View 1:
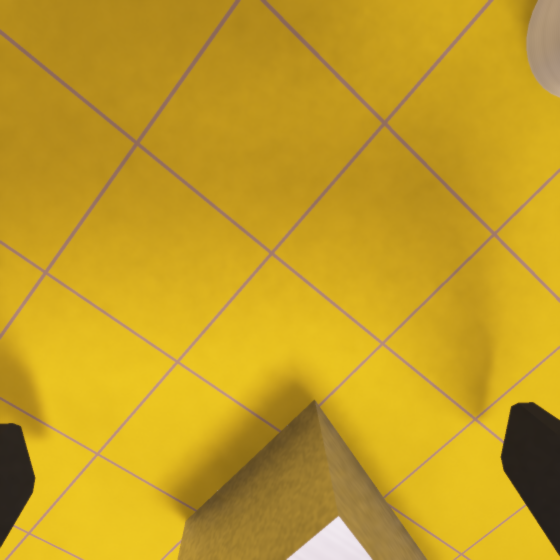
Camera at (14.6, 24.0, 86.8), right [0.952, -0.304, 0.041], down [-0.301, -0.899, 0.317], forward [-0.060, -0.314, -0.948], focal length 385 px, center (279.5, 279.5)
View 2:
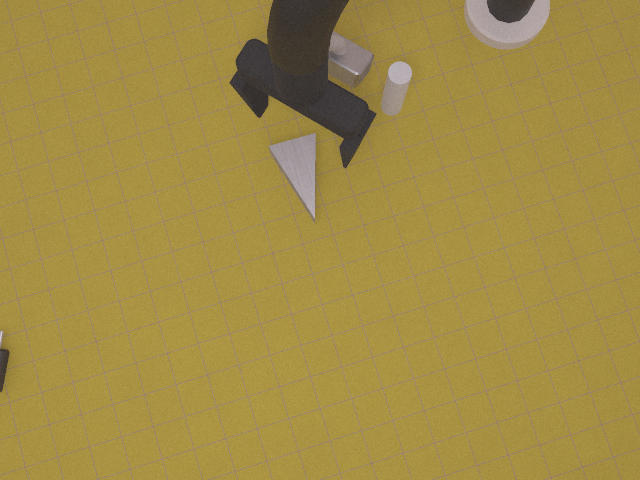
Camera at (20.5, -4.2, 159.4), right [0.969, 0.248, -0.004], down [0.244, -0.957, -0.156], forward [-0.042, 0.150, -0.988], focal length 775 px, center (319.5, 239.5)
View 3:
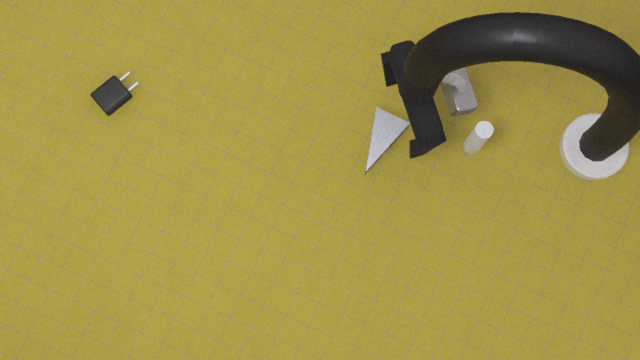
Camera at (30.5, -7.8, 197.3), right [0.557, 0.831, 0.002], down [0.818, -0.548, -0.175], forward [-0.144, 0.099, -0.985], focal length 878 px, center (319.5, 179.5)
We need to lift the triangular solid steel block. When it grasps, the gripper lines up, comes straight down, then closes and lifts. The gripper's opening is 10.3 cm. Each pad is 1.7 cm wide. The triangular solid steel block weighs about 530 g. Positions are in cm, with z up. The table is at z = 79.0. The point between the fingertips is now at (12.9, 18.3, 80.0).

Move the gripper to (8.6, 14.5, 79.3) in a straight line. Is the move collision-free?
No
